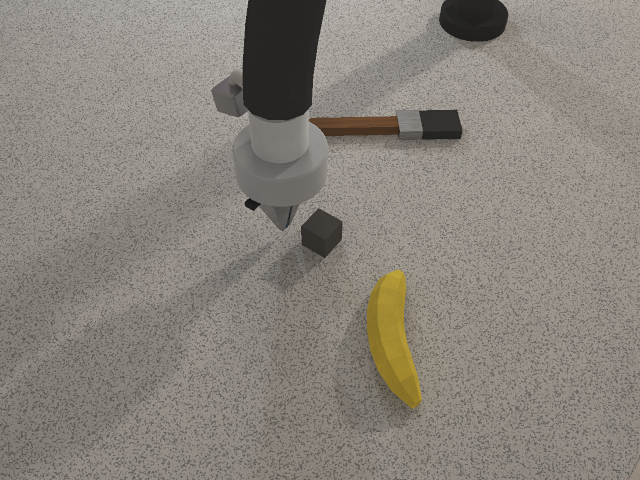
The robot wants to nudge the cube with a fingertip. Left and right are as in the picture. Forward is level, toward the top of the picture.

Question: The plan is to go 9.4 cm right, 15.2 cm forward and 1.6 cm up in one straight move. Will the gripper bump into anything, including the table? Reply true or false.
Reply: false
